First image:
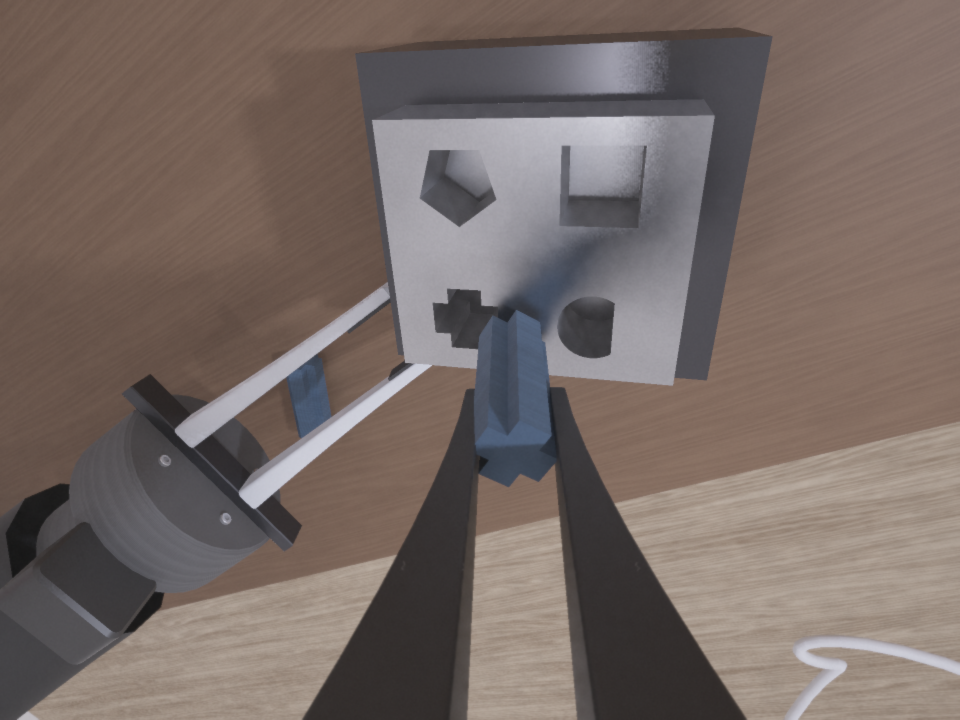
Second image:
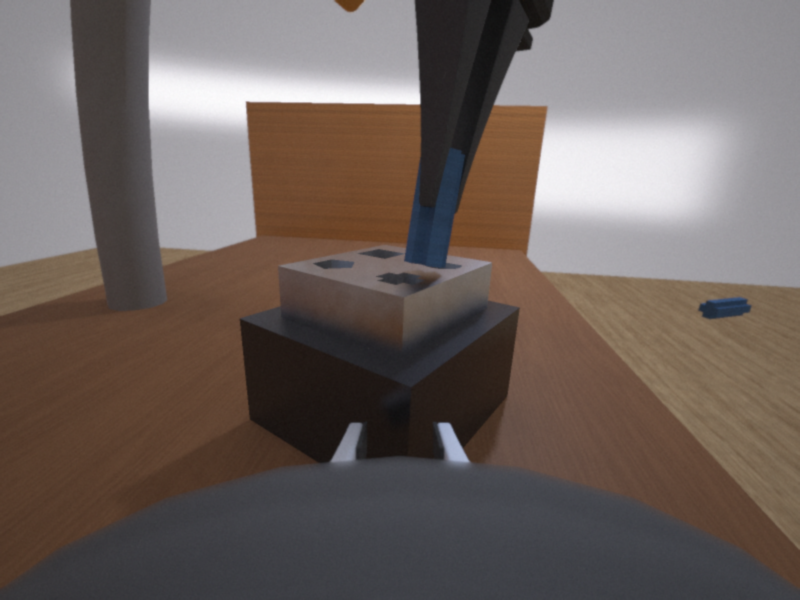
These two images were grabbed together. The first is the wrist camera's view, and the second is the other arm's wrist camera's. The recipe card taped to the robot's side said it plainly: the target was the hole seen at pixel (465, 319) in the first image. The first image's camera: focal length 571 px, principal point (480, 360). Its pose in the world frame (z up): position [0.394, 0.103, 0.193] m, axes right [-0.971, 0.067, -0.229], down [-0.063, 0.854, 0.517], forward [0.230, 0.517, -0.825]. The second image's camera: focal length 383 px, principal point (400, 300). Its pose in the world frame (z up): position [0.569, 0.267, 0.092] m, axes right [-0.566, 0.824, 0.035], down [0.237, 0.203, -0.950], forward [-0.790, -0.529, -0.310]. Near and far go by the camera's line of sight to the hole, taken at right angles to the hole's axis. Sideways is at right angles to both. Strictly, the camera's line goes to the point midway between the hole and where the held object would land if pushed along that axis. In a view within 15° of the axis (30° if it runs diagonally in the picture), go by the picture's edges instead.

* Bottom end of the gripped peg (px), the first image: (512, 339)
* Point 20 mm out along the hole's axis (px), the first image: (446, 354)
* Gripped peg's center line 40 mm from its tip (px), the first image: (513, 428)
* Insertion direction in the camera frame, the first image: [0.23, -0.52, 0.82]
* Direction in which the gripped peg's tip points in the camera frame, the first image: [0.04, -0.53, 0.85]
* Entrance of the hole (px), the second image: (400, 278)
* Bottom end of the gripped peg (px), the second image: (424, 264)
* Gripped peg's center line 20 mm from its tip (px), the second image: (432, 219)
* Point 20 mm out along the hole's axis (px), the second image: (401, 231)
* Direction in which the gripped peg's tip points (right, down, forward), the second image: [-0.15, 0.97, 0.16]
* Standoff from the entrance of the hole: 4.2 mm
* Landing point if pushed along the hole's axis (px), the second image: (424, 273)
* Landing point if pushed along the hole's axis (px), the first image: (514, 332)
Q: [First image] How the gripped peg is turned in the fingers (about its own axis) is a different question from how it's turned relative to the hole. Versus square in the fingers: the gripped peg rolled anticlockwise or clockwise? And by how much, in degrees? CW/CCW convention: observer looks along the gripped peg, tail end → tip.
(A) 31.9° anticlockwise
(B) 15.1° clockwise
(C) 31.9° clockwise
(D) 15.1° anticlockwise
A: C
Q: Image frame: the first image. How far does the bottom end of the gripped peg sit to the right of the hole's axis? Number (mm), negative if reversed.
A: +14.5
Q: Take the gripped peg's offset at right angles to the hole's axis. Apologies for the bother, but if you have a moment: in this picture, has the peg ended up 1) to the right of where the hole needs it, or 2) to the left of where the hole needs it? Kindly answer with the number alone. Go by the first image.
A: 1
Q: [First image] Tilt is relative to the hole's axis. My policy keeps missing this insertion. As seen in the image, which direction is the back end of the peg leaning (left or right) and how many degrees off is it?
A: Right, 10.2 degrees
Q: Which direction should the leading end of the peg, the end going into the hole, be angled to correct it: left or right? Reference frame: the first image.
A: right
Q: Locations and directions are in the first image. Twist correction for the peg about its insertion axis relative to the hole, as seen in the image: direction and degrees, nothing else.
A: counterclockwise 31.9°
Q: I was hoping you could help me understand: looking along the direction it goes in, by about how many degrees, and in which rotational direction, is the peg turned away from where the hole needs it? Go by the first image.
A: 31.9° clockwise
